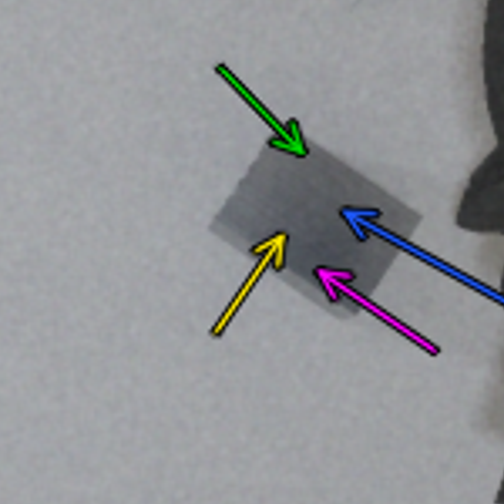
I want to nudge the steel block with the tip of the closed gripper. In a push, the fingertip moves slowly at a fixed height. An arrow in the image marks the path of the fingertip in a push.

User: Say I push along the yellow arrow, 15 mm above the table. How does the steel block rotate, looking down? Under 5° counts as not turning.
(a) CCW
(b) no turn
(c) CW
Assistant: c

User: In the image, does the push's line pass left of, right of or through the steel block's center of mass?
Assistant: Left of it

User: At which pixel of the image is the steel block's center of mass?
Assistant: (312, 223)

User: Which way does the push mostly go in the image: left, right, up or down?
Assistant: up

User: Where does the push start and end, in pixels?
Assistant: From (216, 332) to (282, 236)
